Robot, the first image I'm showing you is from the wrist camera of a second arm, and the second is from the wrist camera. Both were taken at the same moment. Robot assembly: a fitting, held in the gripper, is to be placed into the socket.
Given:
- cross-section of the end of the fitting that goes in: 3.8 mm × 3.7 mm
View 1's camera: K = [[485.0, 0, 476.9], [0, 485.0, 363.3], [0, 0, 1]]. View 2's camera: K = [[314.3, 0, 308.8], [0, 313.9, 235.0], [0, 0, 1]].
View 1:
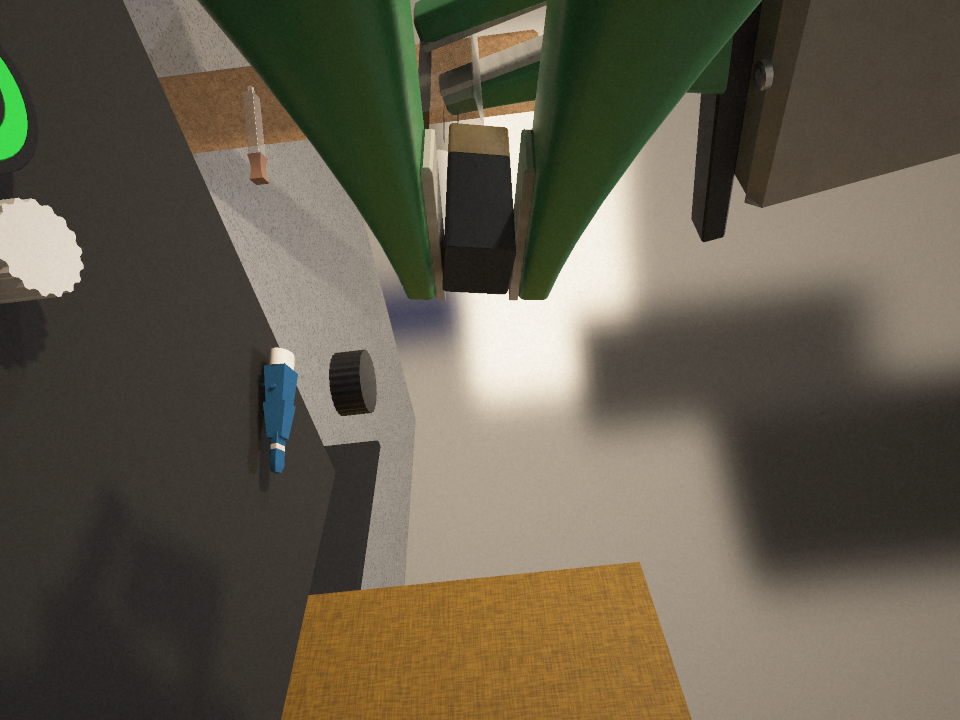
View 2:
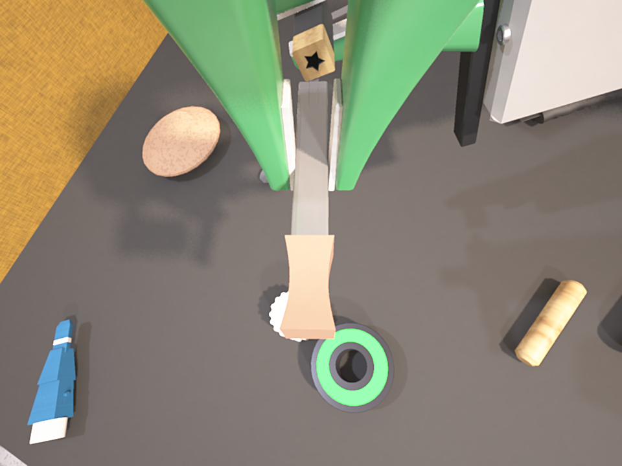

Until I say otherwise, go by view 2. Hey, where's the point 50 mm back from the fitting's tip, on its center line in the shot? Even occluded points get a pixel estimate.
(310, 269)

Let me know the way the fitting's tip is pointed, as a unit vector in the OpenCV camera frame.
[0.02, -0.90, 0.44]

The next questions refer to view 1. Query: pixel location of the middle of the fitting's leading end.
(451, 146)

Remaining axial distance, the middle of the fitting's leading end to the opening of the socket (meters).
0.0028 m

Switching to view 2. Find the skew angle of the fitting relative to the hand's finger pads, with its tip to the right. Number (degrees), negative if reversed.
1

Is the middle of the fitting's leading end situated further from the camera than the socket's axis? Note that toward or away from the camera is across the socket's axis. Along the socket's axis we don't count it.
Yes

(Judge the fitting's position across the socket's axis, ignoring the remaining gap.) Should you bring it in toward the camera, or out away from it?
In toward the camera

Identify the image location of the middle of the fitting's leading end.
(314, 84)

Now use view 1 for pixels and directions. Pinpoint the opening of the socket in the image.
(476, 150)

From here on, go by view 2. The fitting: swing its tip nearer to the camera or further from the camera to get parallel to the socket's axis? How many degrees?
Further, 2°

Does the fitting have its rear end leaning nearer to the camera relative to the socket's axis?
No

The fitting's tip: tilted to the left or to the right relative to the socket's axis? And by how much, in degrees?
Right, 1°

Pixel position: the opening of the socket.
(314, 61)

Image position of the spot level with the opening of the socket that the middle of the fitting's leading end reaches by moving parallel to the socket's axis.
(314, 77)

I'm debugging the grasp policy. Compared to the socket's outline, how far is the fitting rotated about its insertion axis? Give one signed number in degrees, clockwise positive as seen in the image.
21°

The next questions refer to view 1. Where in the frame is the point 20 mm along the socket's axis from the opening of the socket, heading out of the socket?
(475, 77)

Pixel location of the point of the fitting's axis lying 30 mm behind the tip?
(449, 50)

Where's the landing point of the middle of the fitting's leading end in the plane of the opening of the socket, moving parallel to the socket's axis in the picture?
(450, 157)

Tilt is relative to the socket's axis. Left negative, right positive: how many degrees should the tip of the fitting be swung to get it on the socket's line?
-2°

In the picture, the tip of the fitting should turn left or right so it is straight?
left
